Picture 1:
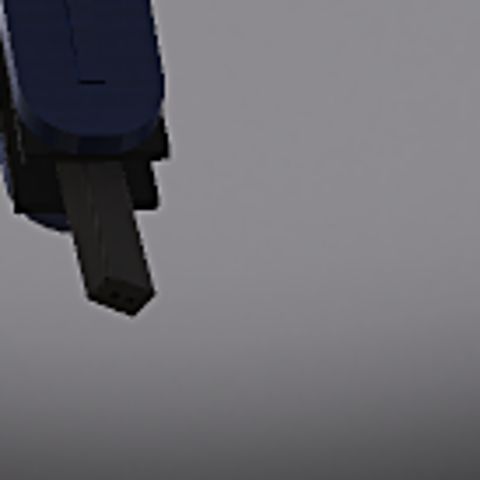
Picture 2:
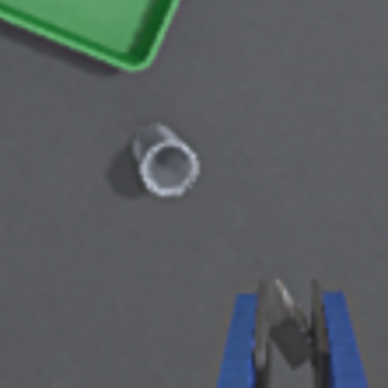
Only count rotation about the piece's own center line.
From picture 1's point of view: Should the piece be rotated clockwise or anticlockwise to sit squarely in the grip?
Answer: anticlockwise
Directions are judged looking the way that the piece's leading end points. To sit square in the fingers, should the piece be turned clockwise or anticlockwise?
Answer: clockwise
